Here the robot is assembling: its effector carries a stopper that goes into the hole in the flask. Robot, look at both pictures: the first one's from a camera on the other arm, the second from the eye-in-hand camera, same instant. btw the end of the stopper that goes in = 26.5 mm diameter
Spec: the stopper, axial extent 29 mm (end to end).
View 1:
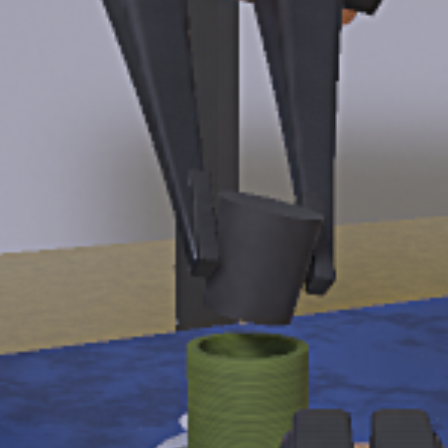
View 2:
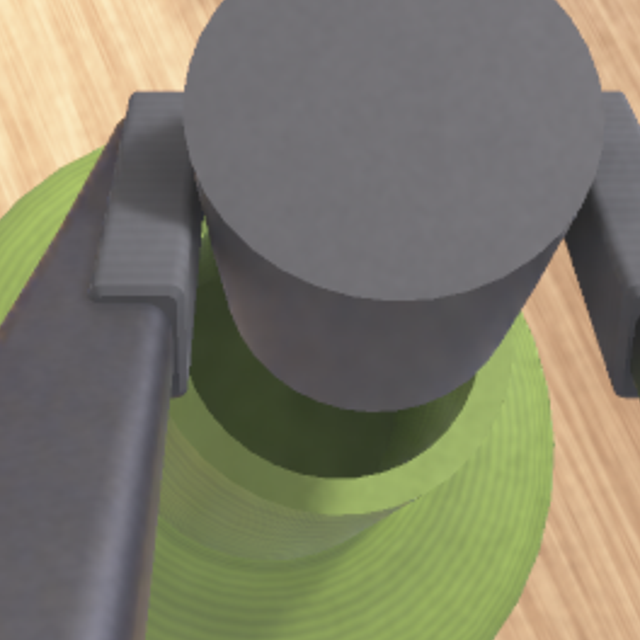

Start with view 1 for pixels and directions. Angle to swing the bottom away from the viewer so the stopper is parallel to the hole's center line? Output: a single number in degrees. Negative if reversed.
-1
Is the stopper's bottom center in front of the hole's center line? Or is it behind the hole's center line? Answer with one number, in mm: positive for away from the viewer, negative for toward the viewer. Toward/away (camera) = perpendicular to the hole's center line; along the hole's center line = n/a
-2.1
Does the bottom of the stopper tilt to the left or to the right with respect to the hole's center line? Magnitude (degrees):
12° left
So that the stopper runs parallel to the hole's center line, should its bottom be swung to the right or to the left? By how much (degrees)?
12° right
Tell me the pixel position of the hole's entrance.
[247, 345]
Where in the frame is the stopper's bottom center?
[246, 311]
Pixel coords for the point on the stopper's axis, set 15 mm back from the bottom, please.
[259, 258]
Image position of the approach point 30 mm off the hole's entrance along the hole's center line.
[248, 236]
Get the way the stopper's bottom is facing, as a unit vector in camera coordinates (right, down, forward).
[-0.23, 0.92, 0.33]
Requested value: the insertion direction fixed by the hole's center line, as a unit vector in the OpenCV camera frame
[-0.02, 0.94, 0.33]
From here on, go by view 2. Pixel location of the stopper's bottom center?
[371, 269]
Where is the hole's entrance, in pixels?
[332, 322]
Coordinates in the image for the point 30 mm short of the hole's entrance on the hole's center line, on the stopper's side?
[428, 211]
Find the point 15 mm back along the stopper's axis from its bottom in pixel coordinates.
[381, 193]
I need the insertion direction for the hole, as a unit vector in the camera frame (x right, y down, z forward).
[-0.20, 0.36, 0.91]
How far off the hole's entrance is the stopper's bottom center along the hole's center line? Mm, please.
9.9 mm
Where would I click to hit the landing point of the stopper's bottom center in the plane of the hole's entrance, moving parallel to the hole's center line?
[343, 302]
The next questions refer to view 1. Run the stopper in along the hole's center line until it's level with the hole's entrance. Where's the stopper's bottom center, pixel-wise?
[246, 347]
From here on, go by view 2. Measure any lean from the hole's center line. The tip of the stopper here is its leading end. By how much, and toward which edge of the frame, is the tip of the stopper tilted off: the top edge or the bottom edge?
5° toward the bottom edge
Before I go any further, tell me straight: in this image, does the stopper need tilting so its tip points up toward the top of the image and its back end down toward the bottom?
Yes
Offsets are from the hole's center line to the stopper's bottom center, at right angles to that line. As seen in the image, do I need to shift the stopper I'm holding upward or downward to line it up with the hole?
downward
